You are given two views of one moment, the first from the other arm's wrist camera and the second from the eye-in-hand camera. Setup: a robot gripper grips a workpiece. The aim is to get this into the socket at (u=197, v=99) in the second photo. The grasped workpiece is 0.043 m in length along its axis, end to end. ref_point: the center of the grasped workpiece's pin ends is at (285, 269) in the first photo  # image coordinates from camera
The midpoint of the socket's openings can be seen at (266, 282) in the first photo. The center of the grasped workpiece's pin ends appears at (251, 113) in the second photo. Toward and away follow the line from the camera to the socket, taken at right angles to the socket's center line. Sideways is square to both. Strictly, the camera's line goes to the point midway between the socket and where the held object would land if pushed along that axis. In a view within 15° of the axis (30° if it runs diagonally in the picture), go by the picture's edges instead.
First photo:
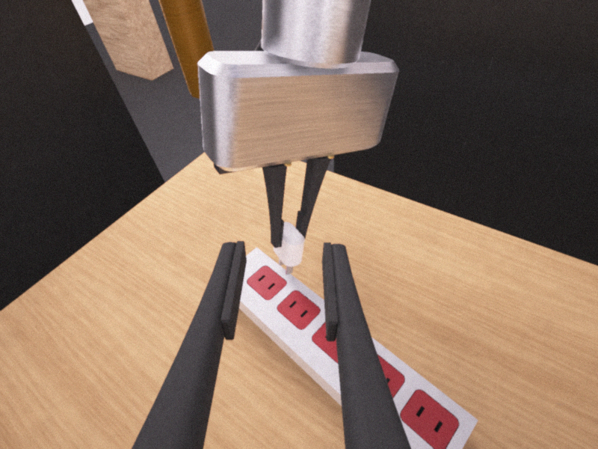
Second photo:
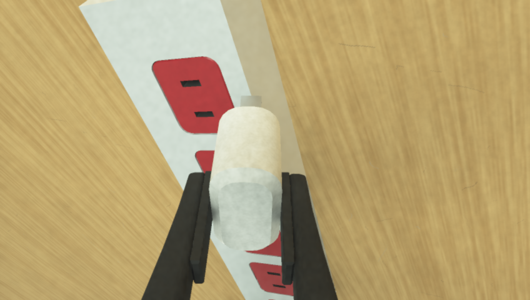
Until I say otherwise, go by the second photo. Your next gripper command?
Tilt the workpiece's back end 12° left and 11° farther from the camera, pivoting on its tip. Turn it 15° counterclockwise, as seen from its back end. Move the workpiece 17.5 mm left and 9.6 mm farther from the camera. Then guide it straight in.

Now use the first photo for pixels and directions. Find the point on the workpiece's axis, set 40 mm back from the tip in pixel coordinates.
(289, 234)

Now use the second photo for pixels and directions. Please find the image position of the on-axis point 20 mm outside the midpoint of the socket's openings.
(171, 138)

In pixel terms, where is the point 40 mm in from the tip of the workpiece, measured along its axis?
(246, 209)

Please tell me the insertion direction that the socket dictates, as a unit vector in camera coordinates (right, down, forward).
[0.28, -0.68, 0.68]

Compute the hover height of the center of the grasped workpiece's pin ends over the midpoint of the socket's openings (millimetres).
2.7 mm

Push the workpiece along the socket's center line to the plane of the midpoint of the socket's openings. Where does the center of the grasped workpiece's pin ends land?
(254, 108)

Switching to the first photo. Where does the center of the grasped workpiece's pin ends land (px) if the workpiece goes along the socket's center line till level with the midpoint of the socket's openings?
(285, 270)

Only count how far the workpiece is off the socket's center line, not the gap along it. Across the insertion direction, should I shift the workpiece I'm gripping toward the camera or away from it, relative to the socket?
I should shift it toward the camera.

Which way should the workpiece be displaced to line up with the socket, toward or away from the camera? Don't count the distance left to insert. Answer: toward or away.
toward

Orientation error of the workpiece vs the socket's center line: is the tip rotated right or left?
Left

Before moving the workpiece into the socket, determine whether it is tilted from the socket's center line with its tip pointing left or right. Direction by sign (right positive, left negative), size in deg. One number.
-14
